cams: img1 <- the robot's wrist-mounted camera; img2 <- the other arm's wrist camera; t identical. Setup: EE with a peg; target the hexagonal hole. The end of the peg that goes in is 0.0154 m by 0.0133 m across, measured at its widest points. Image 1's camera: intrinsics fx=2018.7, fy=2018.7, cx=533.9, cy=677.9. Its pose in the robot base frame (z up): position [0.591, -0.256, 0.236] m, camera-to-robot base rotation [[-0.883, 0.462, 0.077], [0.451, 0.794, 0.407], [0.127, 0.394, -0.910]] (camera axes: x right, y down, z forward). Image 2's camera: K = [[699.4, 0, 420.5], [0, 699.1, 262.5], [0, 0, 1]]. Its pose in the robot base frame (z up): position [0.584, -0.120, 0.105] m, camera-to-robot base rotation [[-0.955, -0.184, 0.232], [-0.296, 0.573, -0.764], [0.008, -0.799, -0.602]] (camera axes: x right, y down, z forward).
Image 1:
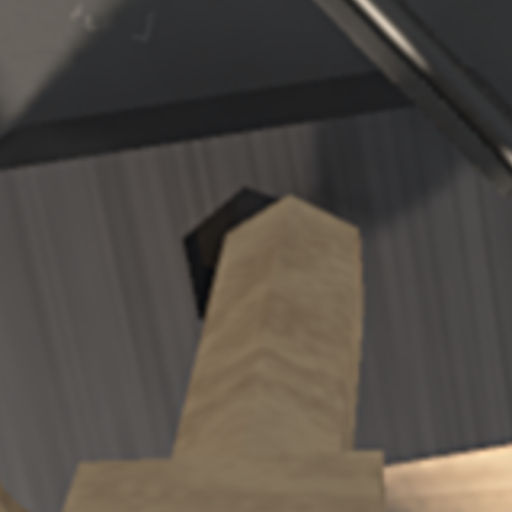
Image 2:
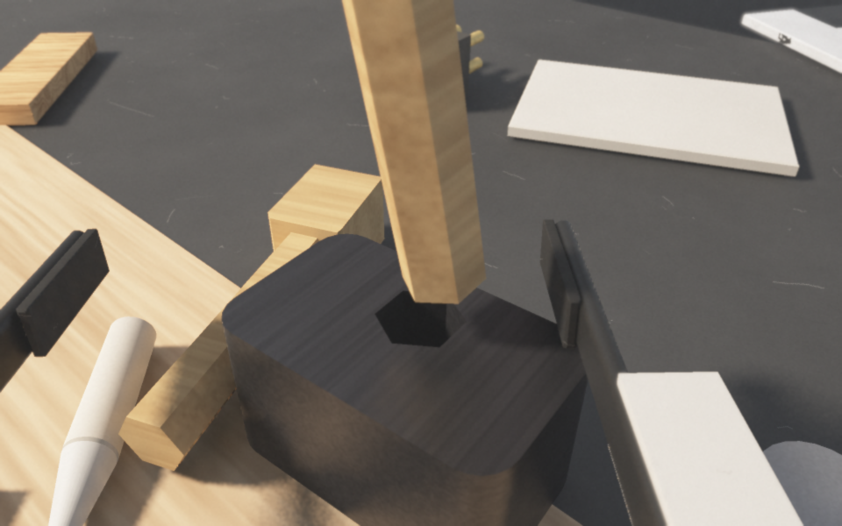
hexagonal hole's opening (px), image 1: (260, 267)
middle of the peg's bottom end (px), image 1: (296, 268)
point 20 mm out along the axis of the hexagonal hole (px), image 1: (260, 309)
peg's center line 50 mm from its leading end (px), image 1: (262, 481)
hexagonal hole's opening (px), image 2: (420, 317)
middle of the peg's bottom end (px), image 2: (443, 277)
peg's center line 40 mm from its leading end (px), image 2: (408, 68)
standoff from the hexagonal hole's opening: 10.7 mm
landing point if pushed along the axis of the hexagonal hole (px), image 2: (442, 321)
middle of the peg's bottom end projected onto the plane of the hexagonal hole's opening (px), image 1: (294, 247)

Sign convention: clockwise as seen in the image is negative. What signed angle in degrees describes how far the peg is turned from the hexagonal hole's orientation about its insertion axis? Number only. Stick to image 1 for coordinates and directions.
-5.7

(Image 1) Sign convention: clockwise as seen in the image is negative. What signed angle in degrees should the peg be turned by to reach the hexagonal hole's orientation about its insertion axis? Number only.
5.7

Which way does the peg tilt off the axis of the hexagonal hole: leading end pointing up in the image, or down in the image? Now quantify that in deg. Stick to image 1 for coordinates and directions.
up, 8.0 deg

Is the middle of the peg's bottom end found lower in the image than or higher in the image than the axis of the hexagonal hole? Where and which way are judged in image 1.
higher

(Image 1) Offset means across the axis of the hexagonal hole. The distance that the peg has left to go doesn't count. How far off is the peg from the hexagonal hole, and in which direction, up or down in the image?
2.0 mm up

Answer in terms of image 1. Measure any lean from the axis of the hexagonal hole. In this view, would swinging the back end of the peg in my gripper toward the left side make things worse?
Yes

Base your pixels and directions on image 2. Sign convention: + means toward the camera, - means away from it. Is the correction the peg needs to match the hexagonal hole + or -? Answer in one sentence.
The correction is -.

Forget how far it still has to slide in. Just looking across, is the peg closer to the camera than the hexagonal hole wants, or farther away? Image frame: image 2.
closer
